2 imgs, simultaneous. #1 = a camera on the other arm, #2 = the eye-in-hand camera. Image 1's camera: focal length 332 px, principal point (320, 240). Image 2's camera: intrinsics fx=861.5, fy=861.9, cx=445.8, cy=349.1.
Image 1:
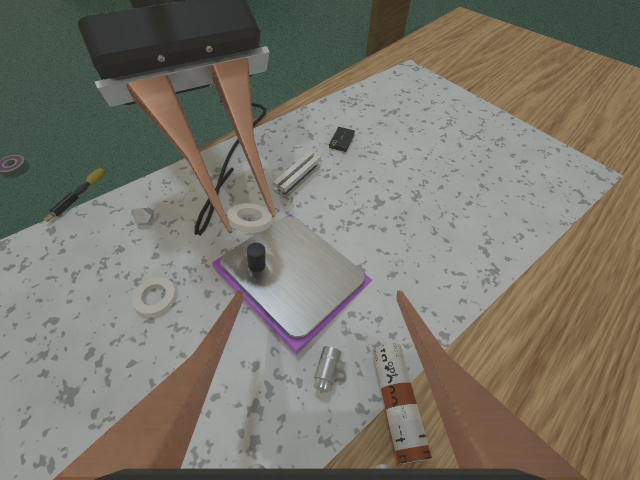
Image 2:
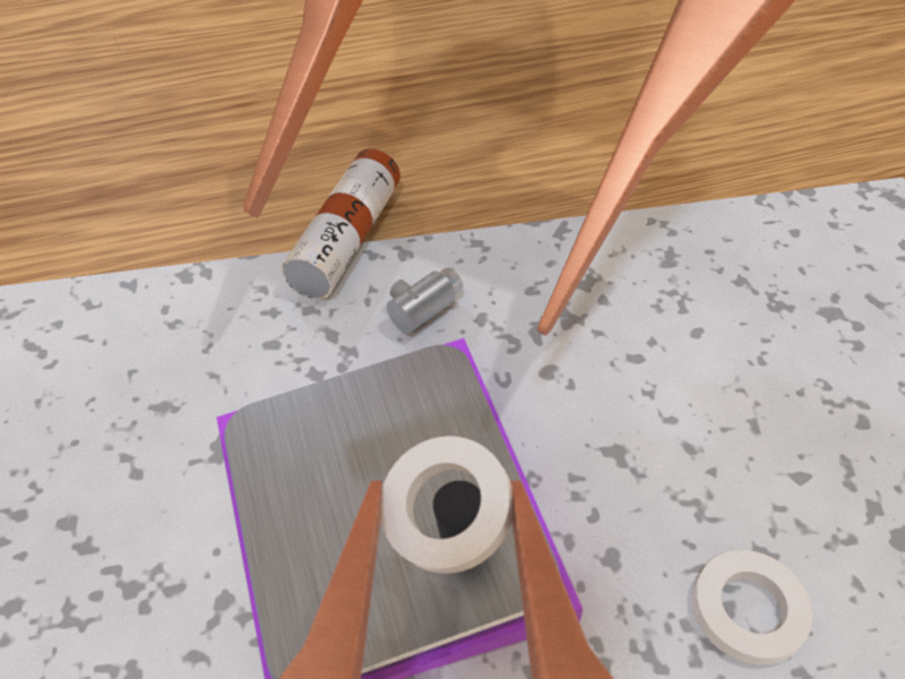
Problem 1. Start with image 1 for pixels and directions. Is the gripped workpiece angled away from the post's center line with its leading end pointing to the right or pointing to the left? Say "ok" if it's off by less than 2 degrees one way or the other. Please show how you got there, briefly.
Leading end at (249, 220)
10 mm back along its center line: (250, 209)
If it were straight, that would be at (248, 211)
The difference has a component of 1.5 px to the right
At about 1.37 px/mm, that's 1.5 / 1.37 = 1.1 mm
Its tail end leans asin(1.1 / 10) = 6° that way, so its leading end points to the left
Answer: left
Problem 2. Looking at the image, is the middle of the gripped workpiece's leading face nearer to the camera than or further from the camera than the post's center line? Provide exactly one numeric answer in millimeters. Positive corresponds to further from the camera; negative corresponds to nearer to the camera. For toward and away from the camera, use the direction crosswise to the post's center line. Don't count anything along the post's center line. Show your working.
Image 1: leading end at (249, 220), post at (255, 249)
Image 2: leading end at (449, 506), post at (458, 503)
Let g be the gap along the axis, d the offset away from image 1's camera, and s the offset to the right in image 1
s ≈ -3.2 mm
In image 1 it looks 22.2 mm out along the axis: 0.62 g + 0.78 d + 0.01 s = 22.2
In image 2 it looks -0.3 mm out along the axis: 0.47 g - 0.79 d + 0.4 s = -0.3
Solving: g = 21.4 mm, d = 11.5 mm
Answer: +11.5
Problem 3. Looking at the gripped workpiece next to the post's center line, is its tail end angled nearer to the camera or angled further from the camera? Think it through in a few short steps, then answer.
If it were straight, the gripped workpiece would be seen about 43° from end-on
It's seen about 57° from end-on
Its tail end leans 57 - 43 = 14° further from the camera, so its leading end points nearer to the camera
Answer: further
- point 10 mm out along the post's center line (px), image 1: (255, 241)
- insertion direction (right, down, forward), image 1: [-0.10, 0.64, 0.76]
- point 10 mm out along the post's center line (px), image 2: (455, 486)
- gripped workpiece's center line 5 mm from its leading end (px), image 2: (444, 501)
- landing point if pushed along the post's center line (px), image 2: (457, 543)
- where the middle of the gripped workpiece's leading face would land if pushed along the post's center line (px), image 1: (251, 238)
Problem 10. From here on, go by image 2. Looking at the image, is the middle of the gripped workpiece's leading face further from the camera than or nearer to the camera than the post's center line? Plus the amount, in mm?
11.6 mm nearer
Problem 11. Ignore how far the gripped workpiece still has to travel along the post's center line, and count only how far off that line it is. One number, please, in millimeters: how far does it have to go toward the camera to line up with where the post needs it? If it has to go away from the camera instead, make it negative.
-11.6 mm
